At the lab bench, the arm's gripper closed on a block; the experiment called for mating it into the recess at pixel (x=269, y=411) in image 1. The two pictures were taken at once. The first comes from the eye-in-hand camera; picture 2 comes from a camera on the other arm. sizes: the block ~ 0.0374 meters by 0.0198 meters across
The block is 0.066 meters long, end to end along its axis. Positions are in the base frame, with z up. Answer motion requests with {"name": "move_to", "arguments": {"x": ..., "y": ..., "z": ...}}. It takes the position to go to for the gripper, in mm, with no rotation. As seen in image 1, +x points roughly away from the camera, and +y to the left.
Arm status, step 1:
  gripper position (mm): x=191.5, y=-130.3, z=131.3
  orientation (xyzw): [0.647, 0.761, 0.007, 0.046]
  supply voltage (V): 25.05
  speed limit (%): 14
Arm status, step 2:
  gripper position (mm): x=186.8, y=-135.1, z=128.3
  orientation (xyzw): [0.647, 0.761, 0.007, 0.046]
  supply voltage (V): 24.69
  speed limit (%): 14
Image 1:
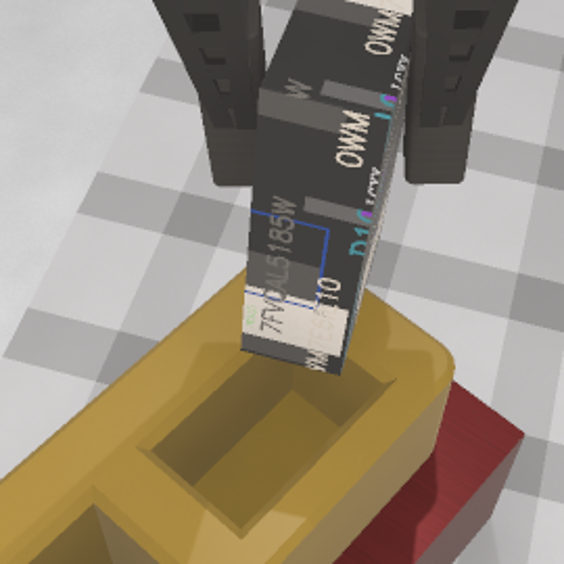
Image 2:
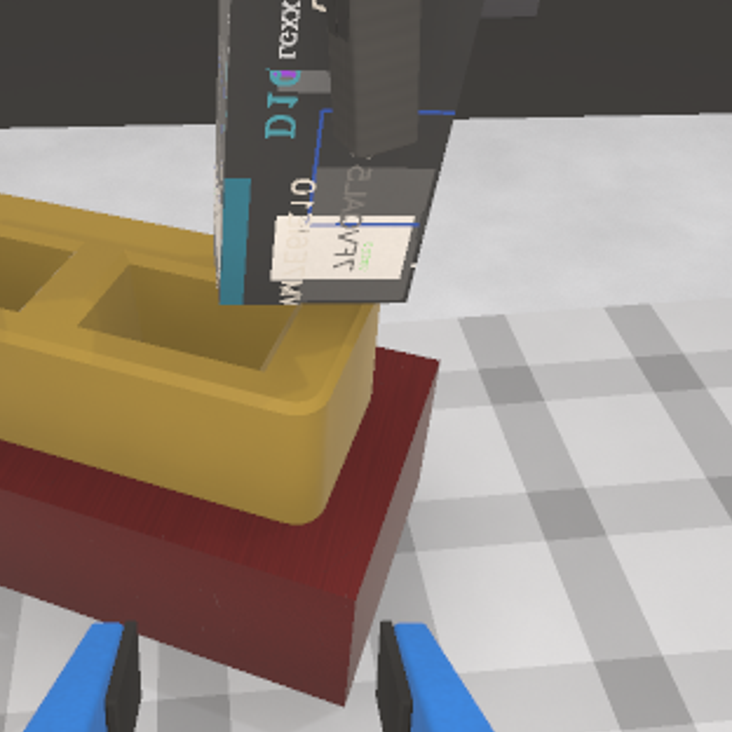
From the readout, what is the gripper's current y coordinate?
-135.1 mm

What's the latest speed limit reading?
14%
